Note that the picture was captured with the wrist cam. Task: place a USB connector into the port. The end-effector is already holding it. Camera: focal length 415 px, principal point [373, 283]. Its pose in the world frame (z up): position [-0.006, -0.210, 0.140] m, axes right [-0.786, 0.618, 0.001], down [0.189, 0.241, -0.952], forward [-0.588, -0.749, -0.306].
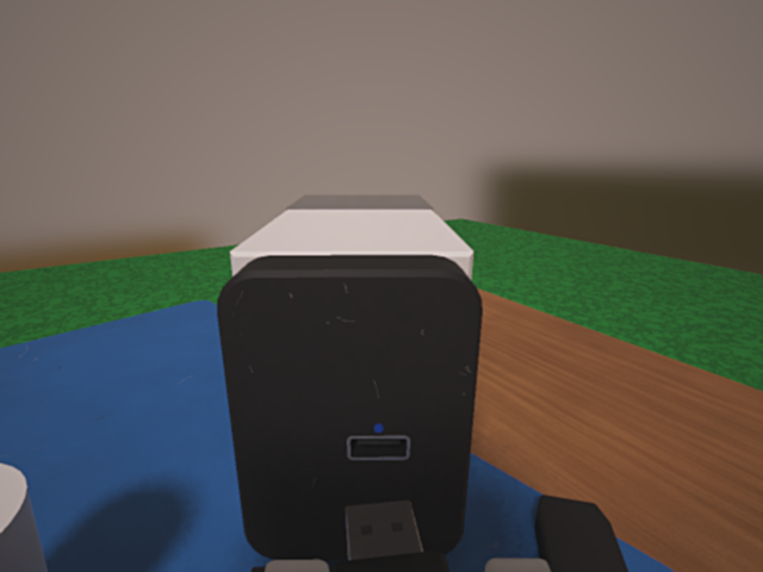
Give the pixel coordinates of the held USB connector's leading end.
[377, 511]
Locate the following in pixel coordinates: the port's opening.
[378, 447]
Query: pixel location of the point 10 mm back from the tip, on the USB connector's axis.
[385, 562]
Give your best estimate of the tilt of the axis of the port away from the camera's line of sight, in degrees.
40 degrees
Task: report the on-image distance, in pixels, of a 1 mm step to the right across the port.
4.5
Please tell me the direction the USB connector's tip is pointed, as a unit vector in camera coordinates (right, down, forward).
[-0.12, -0.29, 0.95]
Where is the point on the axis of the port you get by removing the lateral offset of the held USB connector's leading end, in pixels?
[380, 508]
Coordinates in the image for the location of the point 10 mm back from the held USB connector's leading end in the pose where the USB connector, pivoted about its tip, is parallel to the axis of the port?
[378, 563]
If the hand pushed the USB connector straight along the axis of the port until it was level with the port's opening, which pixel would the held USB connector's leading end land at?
[376, 451]
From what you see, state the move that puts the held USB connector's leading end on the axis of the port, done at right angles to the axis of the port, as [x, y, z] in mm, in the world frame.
[-0.3, 0.3, 0.8]
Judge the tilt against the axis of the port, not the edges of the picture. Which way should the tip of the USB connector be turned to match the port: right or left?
Right
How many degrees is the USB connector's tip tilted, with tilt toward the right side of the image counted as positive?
-6°
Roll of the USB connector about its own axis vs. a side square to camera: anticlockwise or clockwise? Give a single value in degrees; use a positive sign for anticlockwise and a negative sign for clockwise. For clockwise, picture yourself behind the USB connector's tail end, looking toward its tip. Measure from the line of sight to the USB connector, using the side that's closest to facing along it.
-7
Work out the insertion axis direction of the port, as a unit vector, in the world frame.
[-0.61, -0.79, 0.00]
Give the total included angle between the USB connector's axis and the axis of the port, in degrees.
6 degrees
